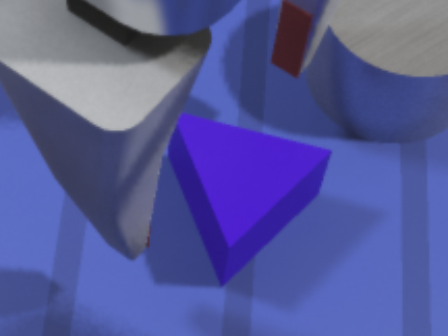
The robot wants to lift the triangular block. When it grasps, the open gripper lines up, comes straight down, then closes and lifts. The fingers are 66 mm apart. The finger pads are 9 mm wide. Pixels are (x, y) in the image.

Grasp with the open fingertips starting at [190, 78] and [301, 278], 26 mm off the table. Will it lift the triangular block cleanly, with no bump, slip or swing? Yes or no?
No
